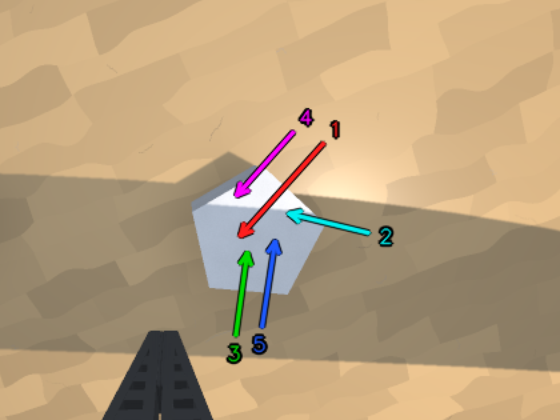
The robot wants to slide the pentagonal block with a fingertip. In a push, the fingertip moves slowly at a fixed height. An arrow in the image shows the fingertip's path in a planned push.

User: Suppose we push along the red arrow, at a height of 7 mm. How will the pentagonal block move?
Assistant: It slides along with almost no turn.
